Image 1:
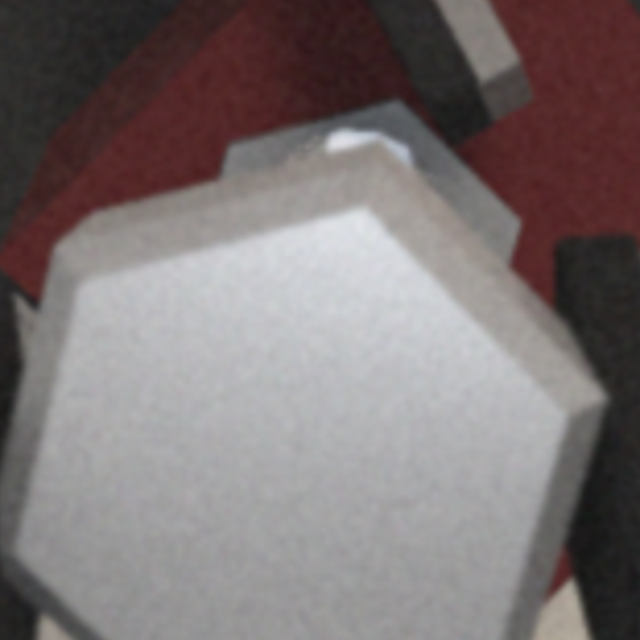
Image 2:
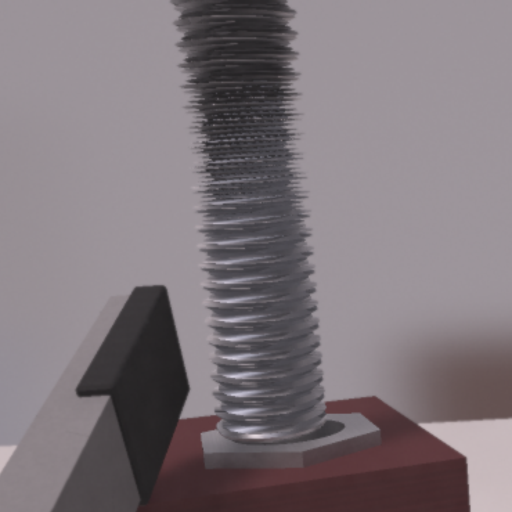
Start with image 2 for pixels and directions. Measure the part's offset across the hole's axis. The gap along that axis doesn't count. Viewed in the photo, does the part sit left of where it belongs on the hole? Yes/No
Yes

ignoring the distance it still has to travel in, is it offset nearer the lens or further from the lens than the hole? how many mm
nearer the lens, 3.8 mm

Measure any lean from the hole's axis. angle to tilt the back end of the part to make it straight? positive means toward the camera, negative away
-7°
